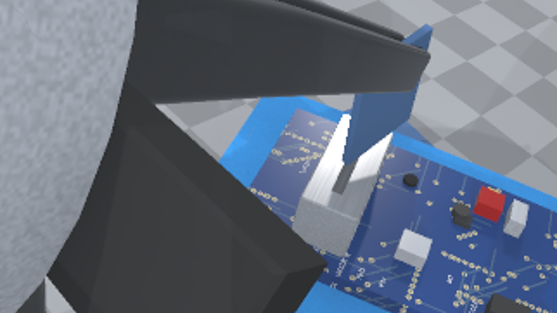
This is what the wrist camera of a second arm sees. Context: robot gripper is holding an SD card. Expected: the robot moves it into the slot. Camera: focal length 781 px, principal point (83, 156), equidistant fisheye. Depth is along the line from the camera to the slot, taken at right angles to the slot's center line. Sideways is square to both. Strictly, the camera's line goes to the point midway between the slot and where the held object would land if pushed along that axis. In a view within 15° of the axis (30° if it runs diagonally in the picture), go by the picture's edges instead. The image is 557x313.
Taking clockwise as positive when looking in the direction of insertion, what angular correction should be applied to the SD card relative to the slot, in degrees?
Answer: -25°

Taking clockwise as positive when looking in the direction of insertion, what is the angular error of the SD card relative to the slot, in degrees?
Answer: 25°

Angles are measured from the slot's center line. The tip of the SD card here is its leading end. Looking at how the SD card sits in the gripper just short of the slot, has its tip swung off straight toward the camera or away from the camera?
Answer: Its tip has swung 11° away from the camera.

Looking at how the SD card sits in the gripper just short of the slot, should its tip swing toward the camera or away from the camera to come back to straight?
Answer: Its tip should swing 11° toward the camera.

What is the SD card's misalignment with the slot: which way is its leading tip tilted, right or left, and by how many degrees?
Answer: Right, 3 degrees

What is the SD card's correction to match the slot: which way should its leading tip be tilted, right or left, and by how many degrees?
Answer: Left, 3 degrees

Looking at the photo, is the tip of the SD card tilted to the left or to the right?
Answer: To the right.

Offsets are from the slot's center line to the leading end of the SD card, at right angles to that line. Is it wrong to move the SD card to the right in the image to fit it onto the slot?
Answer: Yes

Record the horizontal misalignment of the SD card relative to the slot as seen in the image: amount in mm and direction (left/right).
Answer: 4.4 mm right

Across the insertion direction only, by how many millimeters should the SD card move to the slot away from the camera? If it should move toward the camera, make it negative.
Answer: -5.2 mm

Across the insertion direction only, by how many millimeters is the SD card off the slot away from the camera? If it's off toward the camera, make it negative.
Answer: +5.2 mm
